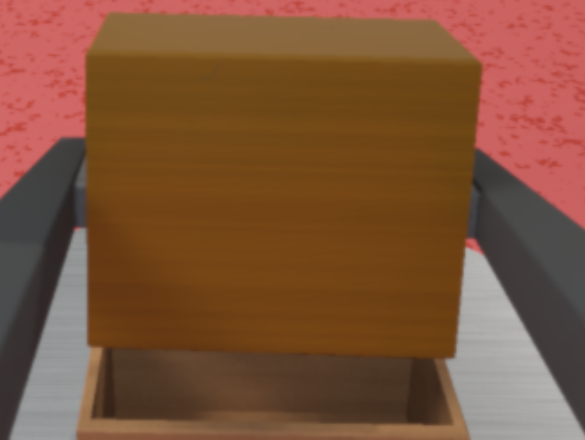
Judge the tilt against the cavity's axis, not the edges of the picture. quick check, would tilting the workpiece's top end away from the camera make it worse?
yes
